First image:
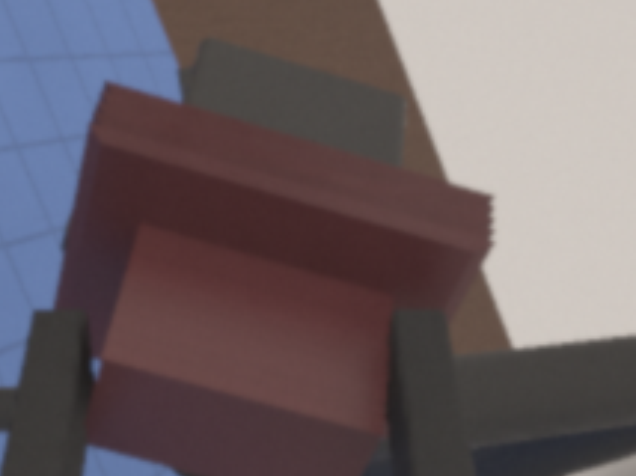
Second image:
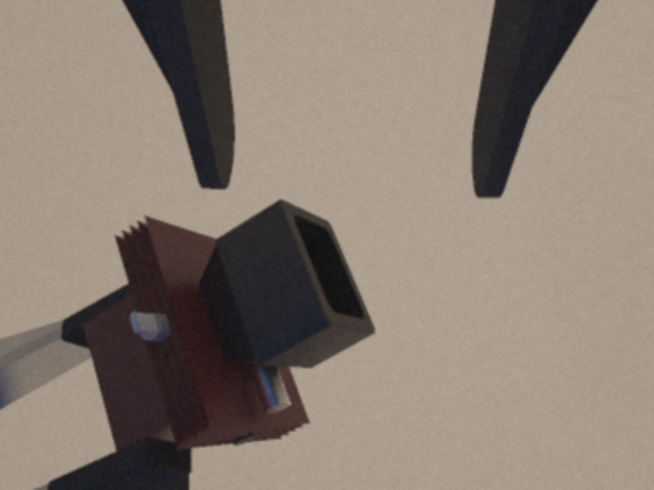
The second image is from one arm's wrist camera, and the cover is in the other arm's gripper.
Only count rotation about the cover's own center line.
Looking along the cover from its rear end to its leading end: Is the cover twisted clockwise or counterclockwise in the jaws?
Clockwise
